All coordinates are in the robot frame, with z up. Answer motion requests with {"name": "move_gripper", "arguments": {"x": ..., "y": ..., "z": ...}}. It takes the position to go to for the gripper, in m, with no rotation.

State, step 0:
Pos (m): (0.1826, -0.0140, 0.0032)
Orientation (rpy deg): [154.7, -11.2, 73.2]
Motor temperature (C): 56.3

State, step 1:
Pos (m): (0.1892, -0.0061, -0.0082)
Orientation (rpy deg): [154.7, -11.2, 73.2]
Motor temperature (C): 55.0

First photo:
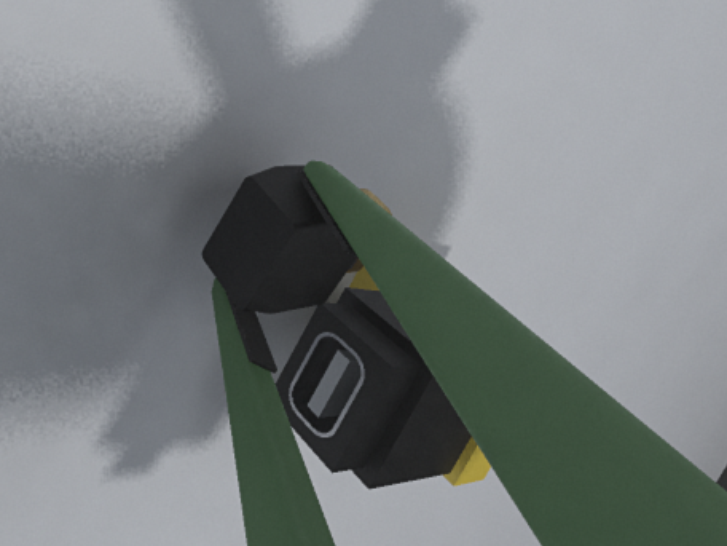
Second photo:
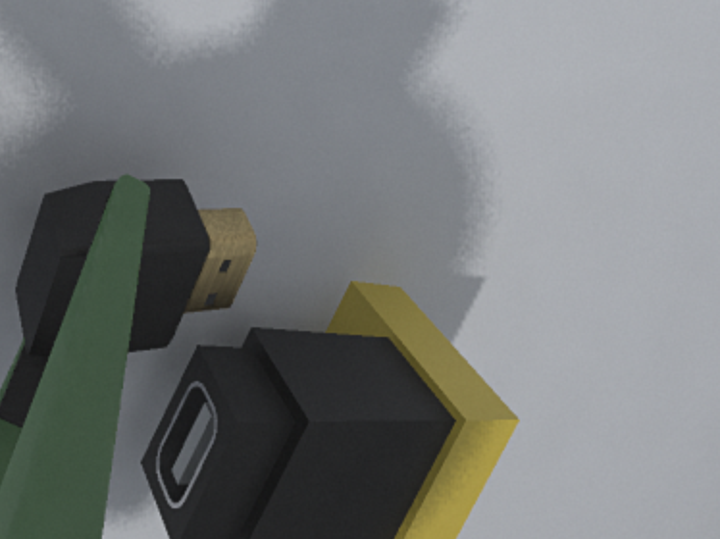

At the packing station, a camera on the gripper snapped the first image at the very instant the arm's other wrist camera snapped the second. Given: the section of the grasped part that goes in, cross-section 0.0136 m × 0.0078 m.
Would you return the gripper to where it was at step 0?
{"name": "move_gripper", "arguments": {"x": 0.1826, "y": -0.0140, "z": 0.0032}}

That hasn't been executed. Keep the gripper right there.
{"name": "move_gripper", "arguments": {"x": 0.1892, "y": -0.0061, "z": -0.0082}}
